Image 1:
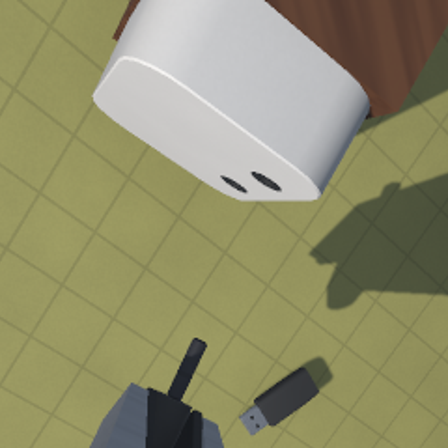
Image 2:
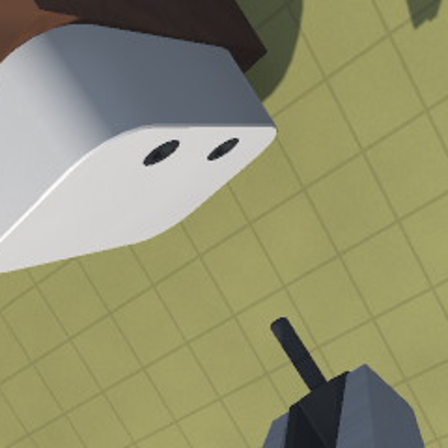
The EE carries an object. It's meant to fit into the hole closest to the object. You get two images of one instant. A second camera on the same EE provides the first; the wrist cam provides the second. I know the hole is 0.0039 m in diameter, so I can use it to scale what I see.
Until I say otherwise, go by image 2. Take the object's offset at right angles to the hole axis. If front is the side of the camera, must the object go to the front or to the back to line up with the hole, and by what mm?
To the back, 4.9 mm.
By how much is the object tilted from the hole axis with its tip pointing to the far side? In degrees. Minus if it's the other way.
6.0
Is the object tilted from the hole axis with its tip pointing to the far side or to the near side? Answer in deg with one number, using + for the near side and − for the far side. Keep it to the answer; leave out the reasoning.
-6.0
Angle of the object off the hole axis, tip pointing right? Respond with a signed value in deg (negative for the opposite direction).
1.2
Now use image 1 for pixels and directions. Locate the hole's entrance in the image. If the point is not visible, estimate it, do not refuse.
[266, 181]
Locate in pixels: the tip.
[200, 340]
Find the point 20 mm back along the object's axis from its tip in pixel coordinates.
[161, 423]
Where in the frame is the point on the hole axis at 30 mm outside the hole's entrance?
[196, 309]
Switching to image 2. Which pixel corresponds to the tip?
[276, 320]
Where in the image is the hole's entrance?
[161, 152]
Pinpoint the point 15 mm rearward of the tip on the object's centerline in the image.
[322, 392]
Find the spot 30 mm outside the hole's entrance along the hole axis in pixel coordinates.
[259, 299]
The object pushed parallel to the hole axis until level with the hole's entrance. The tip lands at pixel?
[158, 143]
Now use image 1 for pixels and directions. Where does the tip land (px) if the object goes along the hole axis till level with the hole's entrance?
[284, 188]
